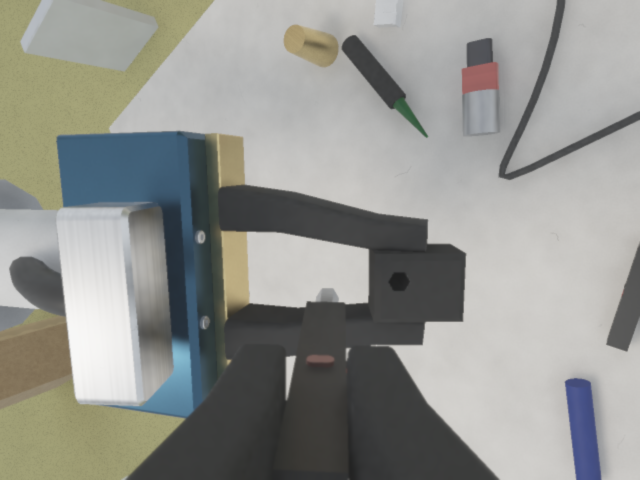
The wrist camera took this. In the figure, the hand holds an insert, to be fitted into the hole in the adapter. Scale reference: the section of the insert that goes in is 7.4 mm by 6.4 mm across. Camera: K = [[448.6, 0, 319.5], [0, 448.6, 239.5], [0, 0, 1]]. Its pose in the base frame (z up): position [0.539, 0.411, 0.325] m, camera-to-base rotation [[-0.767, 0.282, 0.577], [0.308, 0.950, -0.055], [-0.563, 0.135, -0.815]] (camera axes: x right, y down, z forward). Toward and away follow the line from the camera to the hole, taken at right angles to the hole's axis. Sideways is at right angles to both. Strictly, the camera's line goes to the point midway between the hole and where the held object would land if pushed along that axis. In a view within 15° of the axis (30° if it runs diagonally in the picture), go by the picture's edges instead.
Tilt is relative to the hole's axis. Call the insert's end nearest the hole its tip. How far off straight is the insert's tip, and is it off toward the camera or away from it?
4°, toward the camera
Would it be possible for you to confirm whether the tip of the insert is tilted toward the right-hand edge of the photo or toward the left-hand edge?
It is tilted toward the right-hand edge.
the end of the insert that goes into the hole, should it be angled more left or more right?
left
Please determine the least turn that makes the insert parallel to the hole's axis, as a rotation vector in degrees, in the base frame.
[3, -4, 3]
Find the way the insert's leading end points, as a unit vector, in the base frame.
[0.45, -0.27, -0.85]
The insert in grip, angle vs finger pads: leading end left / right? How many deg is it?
right, 3°
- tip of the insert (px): x=327, y=296
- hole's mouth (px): x=399, y=281
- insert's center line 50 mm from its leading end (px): x=320, y=380
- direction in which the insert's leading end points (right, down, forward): [0.05, -0.25, 0.97]
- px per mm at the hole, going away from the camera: 2.8
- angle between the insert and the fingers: 5°
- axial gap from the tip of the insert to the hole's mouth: 10 mm
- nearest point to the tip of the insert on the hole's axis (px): x=404, y=289
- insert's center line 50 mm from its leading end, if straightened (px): x=331, y=362
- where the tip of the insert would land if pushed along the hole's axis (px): x=327, y=288
